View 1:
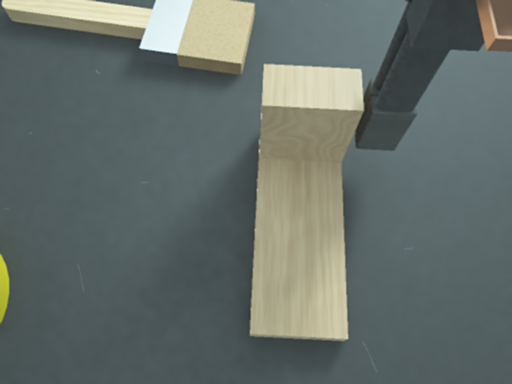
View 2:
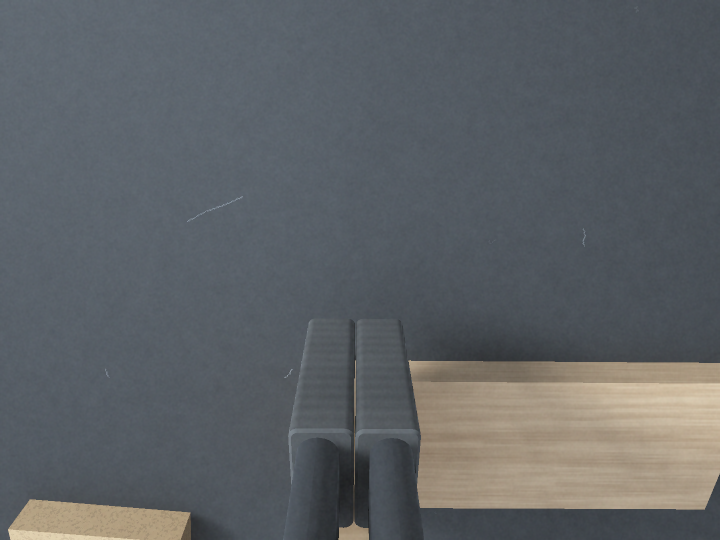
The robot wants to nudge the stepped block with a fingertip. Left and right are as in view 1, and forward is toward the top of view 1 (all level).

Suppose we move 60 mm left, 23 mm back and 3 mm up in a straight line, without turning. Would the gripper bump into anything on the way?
Yes
